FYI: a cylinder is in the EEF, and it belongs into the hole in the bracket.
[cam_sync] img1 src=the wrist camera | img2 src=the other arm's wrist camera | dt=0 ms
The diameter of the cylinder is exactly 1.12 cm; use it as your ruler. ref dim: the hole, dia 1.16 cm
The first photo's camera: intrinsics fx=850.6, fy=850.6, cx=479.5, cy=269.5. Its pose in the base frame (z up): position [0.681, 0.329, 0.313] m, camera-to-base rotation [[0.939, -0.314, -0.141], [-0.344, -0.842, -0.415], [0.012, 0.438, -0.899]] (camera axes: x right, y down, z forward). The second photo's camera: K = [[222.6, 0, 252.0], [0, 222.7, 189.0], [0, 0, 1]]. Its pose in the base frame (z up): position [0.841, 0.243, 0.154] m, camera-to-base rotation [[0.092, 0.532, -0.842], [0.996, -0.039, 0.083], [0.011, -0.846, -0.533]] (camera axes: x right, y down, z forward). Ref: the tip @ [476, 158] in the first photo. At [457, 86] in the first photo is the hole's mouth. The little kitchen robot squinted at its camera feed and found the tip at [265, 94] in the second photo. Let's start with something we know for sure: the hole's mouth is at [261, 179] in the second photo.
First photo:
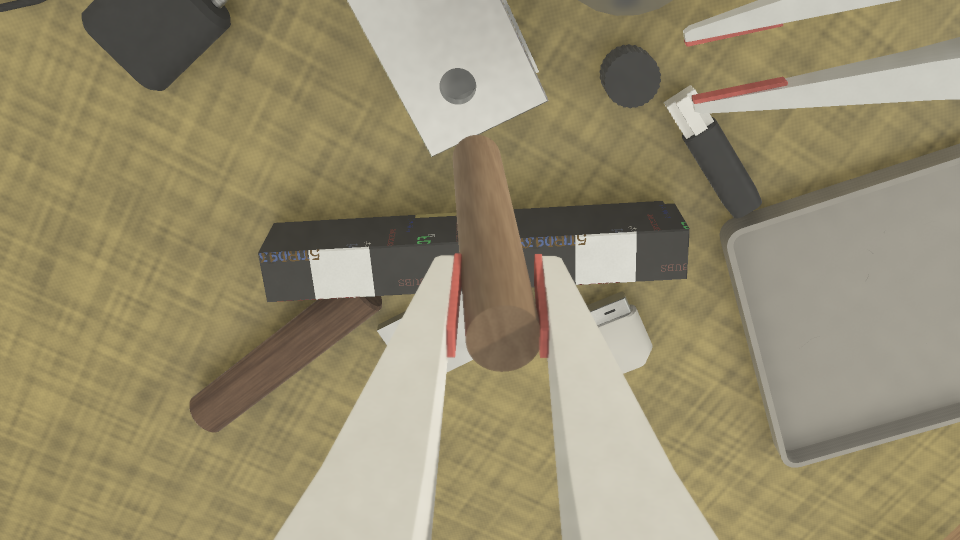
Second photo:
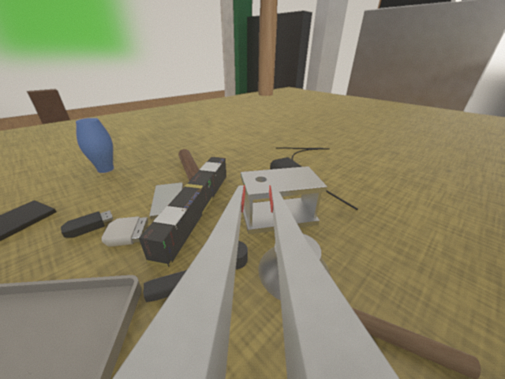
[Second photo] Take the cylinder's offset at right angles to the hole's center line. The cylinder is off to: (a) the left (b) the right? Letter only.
b
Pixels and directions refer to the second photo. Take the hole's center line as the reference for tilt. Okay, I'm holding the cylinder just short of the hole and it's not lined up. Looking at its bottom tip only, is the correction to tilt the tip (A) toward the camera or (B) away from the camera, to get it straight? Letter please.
A
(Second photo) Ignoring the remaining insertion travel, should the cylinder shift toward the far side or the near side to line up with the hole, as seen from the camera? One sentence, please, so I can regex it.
It should shift toward the far side.
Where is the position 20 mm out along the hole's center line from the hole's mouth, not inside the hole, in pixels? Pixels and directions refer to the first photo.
[457, 103]
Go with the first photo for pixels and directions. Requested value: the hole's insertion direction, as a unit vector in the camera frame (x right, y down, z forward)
[-0.01, -0.44, 0.90]
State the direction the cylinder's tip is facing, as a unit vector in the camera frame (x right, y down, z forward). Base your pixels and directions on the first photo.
[-0.05, -0.44, 0.90]
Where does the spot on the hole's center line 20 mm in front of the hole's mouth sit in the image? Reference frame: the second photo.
[261, 160]
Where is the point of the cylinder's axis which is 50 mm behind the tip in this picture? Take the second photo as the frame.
[268, 10]
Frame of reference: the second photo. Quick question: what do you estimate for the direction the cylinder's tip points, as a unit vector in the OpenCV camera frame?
[0.00, 0.82, 0.57]
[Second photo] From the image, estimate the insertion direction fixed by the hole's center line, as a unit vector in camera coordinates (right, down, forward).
[-0.01, 0.85, 0.53]
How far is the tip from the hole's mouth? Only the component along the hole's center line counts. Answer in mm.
77.4 mm
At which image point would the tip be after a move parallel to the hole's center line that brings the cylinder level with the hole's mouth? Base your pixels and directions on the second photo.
[262, 182]
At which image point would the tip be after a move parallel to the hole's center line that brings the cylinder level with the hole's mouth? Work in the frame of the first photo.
[474, 79]
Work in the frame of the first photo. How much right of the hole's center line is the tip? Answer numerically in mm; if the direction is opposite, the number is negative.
5.3
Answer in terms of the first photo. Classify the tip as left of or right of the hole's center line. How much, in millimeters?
right, 5.3 mm
